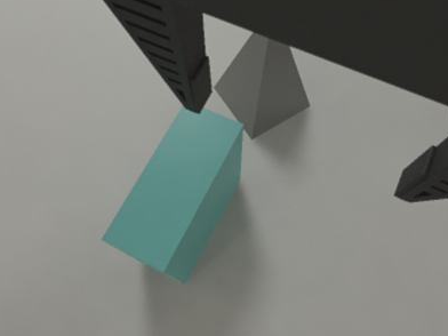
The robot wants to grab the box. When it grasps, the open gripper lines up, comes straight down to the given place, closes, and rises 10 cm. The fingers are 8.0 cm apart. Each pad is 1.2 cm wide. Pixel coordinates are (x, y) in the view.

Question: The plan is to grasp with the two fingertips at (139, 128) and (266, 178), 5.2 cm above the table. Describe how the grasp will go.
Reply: It's held firmly, and lifts cleanly.
